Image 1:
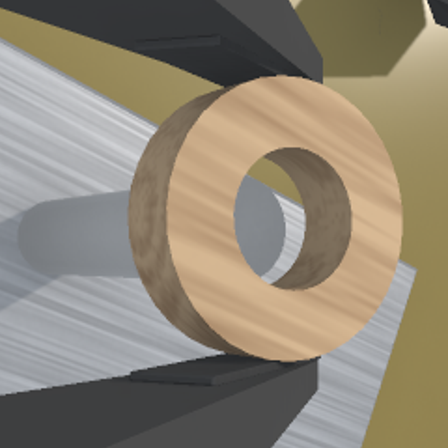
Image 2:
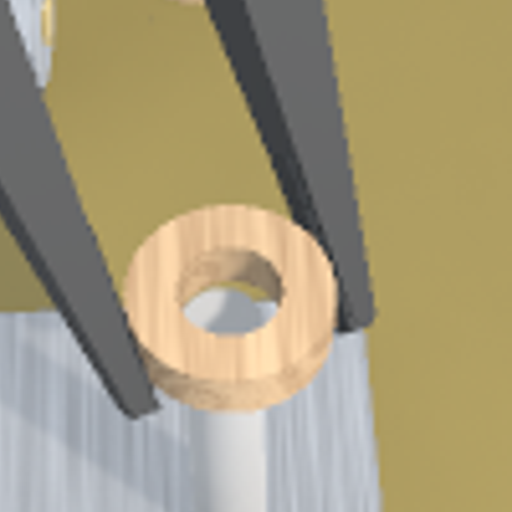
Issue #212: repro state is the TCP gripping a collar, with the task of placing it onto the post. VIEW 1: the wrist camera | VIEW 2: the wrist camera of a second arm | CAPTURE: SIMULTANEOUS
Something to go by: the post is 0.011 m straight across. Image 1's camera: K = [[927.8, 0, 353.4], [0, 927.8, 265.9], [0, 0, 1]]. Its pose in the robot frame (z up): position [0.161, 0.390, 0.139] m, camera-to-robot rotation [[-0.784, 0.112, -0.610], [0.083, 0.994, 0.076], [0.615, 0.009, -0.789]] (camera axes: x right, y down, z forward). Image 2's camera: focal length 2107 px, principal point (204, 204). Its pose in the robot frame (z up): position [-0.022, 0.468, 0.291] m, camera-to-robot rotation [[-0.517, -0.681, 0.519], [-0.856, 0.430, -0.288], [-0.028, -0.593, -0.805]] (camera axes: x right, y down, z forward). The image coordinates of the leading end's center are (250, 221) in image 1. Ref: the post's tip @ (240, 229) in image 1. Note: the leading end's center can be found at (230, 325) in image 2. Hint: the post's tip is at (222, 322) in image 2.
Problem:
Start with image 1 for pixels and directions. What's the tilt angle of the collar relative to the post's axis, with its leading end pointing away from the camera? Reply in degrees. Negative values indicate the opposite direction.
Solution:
0

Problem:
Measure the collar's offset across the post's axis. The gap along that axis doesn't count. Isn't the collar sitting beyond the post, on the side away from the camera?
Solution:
Yes

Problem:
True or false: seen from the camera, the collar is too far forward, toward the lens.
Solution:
False
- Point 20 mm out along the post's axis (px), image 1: (362, 223)
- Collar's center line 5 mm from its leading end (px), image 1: (277, 220)
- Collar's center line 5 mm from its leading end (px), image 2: (230, 304)
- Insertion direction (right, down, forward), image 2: [0.03, 0.59, 0.80]
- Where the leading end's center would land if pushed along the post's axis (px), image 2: (230, 326)
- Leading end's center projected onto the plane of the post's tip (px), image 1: (249, 221)
